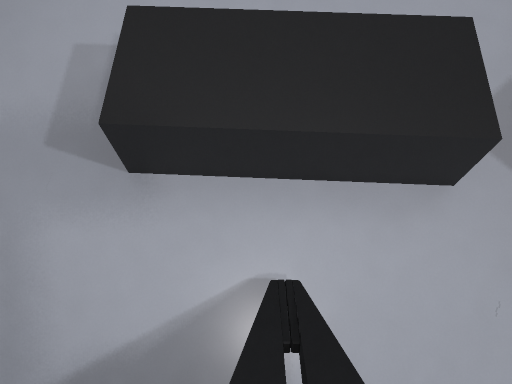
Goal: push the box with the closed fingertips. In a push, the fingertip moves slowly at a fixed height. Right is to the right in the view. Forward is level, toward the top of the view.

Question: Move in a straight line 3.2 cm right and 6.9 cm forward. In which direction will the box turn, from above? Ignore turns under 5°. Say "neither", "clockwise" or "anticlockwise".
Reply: anticlockwise

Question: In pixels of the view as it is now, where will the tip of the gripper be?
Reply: (358, 114)

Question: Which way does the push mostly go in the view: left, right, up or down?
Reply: up

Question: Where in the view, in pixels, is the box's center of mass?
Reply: (294, 97)

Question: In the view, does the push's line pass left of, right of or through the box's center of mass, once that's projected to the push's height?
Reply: Right of it
